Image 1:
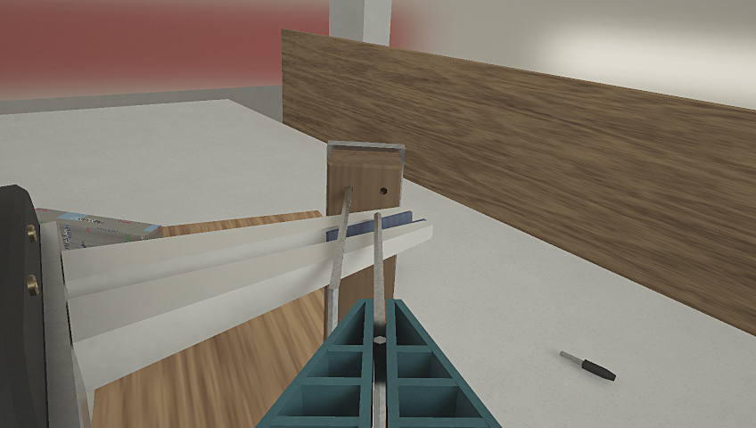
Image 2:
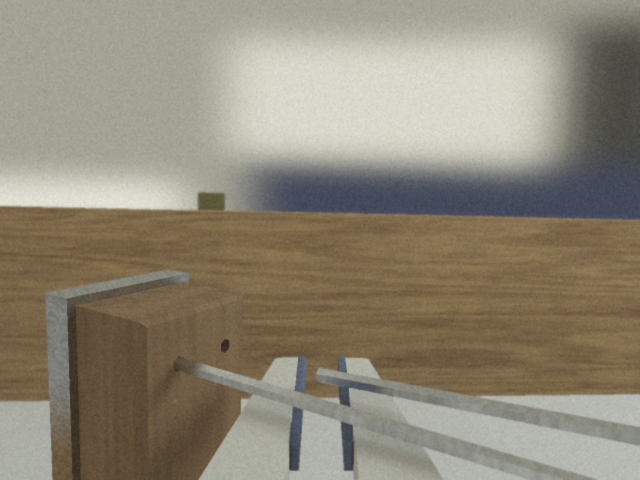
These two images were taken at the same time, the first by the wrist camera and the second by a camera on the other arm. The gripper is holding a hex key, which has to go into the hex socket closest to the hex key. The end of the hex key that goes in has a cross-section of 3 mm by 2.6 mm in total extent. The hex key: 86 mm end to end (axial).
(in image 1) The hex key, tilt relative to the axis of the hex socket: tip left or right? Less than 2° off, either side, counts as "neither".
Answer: neither
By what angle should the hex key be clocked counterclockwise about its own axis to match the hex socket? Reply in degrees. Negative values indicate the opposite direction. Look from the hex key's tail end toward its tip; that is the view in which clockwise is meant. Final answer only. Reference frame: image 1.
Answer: -3
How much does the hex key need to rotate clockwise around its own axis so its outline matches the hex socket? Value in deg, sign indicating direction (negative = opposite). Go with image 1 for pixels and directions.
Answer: 3
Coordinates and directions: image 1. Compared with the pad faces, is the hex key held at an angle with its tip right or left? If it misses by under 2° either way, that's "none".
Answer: none
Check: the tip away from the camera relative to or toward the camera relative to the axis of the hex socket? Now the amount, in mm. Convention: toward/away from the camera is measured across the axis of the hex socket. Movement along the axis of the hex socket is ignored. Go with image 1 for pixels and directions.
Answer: 0 mm
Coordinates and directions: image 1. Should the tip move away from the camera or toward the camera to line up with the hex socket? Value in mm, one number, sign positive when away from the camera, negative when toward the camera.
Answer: 0
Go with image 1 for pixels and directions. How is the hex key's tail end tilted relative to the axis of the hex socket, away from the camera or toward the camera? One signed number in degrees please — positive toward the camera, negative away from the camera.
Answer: 4
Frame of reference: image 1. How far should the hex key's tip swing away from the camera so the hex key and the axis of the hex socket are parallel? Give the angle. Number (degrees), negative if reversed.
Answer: -4
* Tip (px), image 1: [377, 215]
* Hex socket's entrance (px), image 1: [383, 191]
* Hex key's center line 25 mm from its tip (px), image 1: [378, 241]
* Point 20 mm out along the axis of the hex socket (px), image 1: [384, 209]
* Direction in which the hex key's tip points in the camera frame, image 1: [-0.01, -0.33, 0.94]
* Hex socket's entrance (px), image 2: [225, 345]
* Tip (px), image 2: [319, 374]
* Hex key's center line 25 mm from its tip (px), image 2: [439, 398]
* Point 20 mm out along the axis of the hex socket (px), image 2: [297, 364]
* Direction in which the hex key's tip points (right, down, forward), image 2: [-0.85, -0.04, 0.52]
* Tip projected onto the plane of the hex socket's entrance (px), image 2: [218, 347]
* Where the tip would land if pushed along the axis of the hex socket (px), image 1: [377, 190]
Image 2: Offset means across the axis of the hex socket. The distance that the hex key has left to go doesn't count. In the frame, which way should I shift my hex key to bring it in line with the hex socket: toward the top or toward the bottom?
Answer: top
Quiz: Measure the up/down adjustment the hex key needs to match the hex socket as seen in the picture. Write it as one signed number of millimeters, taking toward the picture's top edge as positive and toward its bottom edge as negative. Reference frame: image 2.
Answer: +1 mm
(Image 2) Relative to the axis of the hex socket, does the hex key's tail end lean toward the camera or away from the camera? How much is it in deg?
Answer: 1° toward
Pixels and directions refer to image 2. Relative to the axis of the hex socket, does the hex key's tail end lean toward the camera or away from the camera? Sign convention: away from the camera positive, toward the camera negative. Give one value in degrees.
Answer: -1
